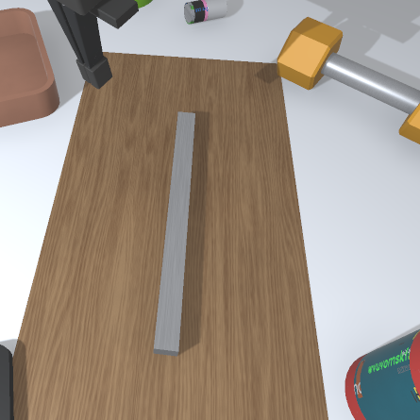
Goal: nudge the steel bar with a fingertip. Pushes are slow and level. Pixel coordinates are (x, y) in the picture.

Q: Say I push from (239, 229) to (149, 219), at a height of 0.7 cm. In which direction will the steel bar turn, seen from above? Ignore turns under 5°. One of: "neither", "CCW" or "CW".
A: CW
